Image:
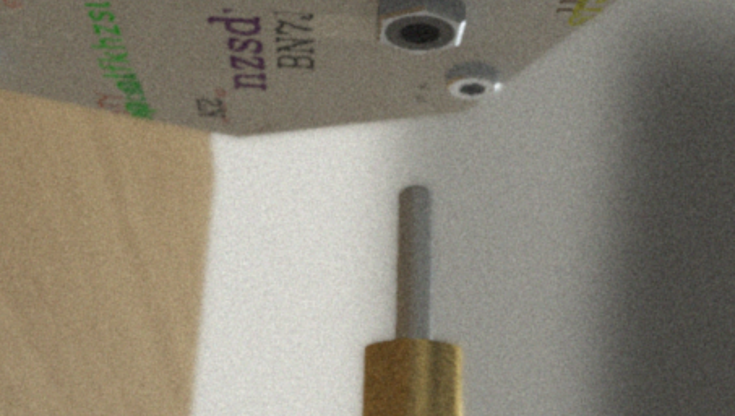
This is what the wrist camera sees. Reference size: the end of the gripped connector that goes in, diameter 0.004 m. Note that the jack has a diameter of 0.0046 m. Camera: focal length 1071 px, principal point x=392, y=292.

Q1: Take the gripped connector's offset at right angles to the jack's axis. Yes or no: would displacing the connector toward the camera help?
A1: Yes
